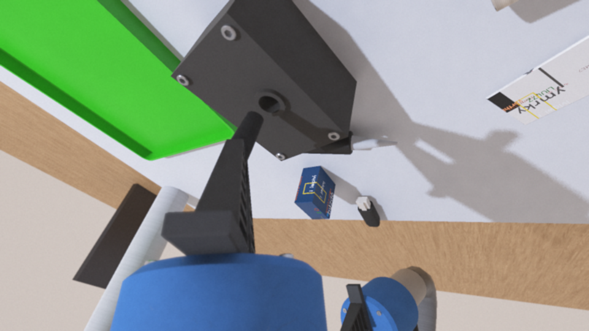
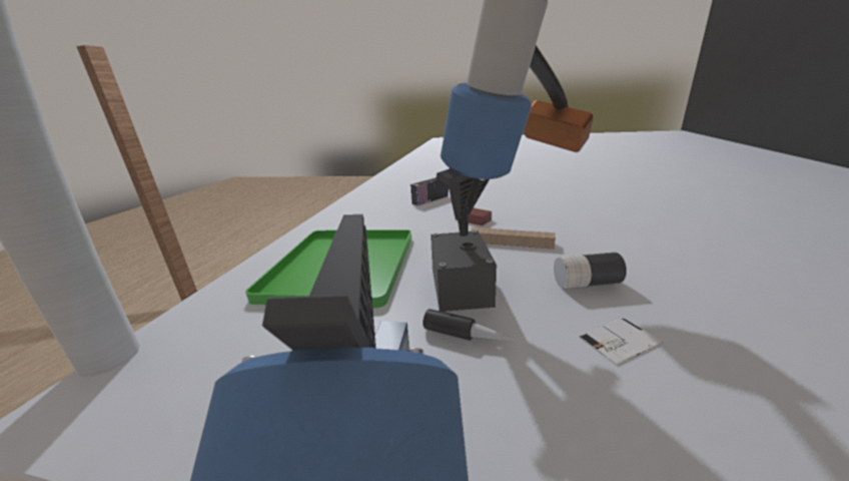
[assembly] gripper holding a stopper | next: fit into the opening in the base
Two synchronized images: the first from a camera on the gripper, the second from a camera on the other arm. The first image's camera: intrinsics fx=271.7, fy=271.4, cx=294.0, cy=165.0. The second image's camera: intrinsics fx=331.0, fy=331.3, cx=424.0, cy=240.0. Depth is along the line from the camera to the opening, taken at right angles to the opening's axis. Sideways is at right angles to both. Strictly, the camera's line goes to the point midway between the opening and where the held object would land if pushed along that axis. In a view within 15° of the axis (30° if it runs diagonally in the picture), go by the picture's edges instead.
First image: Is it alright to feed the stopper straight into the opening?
No. Tilt the stopper's rear end 3° right and 2° towards the camera, pivoting on its leading end. Shift the stopper 4.1 mm right and 1.8 mm towards the camera. Then push it straight in.
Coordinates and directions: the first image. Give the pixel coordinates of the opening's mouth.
(269, 104)
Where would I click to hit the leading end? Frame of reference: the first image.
(255, 117)
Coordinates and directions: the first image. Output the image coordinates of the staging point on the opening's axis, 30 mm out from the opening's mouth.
(251, 150)
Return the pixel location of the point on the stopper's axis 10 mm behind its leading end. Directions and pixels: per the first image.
(247, 132)
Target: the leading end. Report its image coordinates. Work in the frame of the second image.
(463, 234)
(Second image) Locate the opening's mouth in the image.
(467, 244)
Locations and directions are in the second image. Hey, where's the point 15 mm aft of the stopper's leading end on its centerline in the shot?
(462, 220)
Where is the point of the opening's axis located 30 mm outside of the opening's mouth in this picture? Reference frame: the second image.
(467, 217)
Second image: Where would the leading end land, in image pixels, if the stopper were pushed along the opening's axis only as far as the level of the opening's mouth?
(463, 243)
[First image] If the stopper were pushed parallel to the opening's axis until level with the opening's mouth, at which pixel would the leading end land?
(261, 103)
